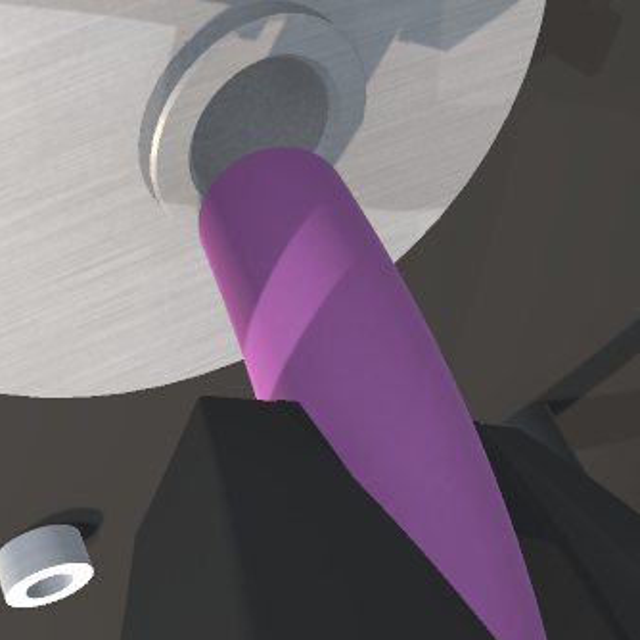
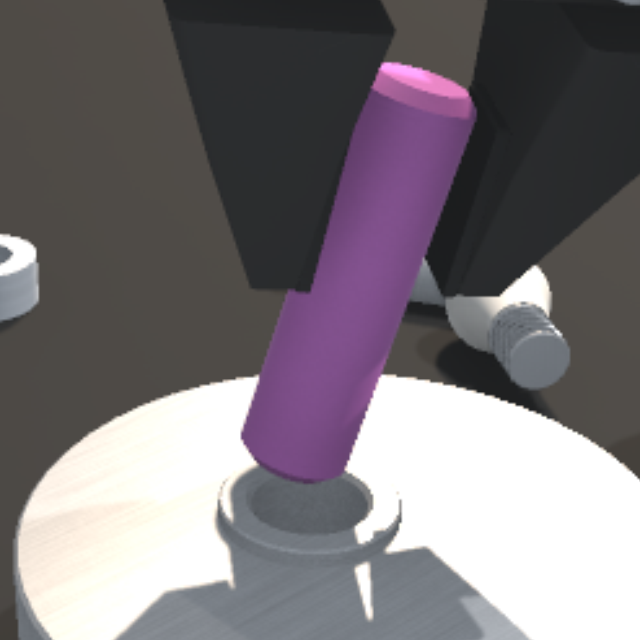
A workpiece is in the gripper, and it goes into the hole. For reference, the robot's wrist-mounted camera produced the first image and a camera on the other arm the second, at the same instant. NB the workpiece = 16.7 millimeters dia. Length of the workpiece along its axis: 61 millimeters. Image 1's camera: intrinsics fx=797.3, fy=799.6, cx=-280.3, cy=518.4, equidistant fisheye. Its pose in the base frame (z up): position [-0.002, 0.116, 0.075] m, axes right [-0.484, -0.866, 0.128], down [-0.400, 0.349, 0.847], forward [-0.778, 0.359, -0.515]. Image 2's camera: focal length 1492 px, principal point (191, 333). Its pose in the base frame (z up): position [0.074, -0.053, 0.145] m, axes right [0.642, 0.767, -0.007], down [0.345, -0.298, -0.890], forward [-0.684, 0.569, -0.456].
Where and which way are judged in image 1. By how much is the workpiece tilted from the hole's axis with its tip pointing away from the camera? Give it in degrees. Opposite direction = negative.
15

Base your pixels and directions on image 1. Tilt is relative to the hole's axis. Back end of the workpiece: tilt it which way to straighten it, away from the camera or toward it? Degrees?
Away from the camera, 15°

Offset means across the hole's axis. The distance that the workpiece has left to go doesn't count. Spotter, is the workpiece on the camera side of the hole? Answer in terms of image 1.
No
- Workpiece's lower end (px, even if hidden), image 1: (268, 206)
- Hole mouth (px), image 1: (267, 136)
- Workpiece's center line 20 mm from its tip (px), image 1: (336, 350)
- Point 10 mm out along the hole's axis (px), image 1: (326, 202)
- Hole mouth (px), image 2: (309, 498)
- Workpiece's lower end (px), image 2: (289, 460)
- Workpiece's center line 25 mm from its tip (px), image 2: (341, 313)
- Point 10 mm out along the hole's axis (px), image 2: (311, 440)
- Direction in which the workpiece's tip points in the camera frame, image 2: [-0.27, 0.88, 0.40]
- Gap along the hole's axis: 2.9 mm
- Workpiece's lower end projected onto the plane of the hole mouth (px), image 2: (289, 476)
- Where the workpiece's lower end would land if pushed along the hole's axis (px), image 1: (253, 188)
